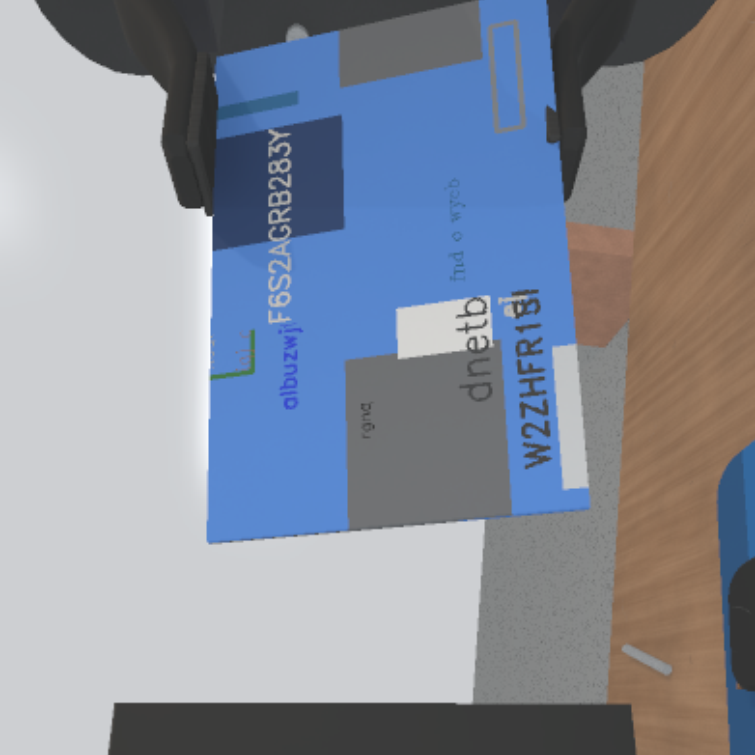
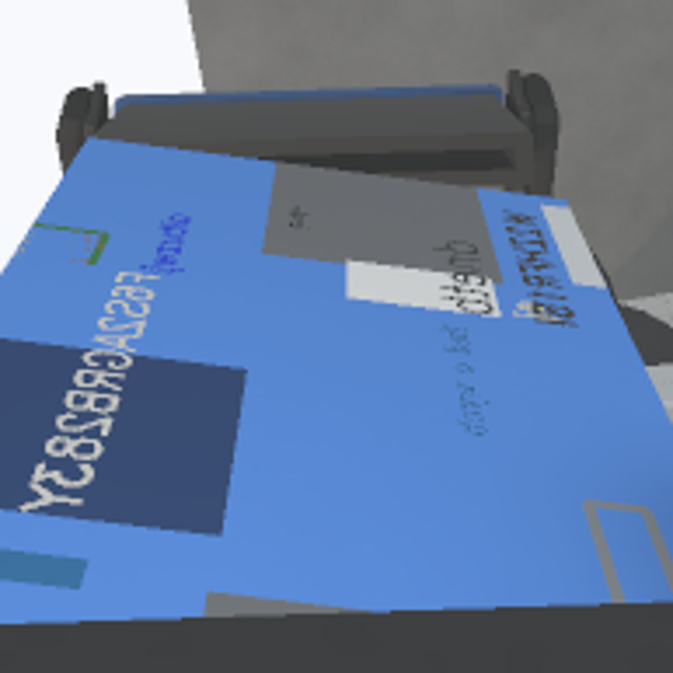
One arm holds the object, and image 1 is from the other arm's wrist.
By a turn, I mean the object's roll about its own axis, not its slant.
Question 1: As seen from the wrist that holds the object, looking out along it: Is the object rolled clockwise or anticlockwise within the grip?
Clockwise

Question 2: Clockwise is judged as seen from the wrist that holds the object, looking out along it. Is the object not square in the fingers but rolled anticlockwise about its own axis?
No

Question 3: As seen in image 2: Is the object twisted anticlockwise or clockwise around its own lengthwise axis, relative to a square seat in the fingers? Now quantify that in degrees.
Clockwise, 9 degrees
